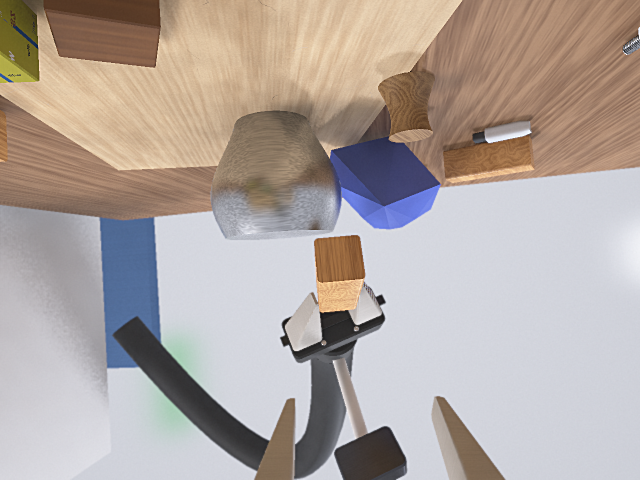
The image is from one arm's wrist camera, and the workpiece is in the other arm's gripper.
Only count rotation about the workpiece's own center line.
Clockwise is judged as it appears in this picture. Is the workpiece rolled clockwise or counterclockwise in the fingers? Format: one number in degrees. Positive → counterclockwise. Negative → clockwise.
-18
